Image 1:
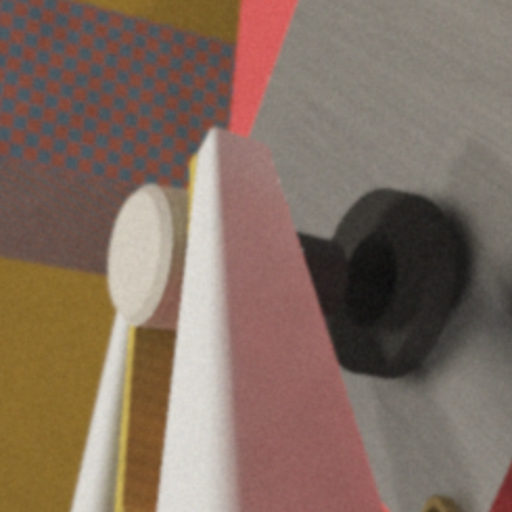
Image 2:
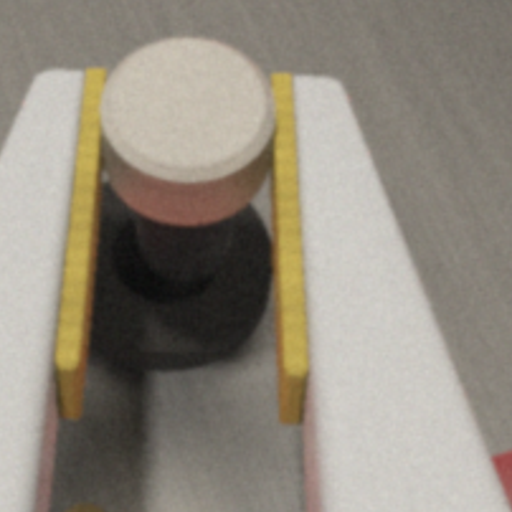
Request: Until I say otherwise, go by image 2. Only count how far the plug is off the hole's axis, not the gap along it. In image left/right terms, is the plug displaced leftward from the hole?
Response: No
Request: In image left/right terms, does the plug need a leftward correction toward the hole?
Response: Yes
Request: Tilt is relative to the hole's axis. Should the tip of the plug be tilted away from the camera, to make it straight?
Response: No
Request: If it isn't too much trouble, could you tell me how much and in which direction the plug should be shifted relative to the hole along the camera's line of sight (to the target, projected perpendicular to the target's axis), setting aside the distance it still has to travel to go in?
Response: 3.1 mm away from the camera
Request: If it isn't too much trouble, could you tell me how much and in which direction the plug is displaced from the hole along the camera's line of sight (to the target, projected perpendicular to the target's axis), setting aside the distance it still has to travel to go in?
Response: 3.1 mm toward the camera
